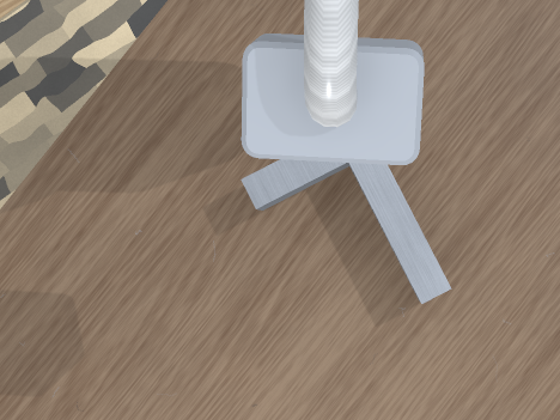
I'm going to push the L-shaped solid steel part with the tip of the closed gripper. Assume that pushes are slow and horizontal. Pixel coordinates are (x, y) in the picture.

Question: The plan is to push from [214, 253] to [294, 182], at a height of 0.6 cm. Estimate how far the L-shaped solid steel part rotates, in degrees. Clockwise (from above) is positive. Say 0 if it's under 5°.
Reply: 21
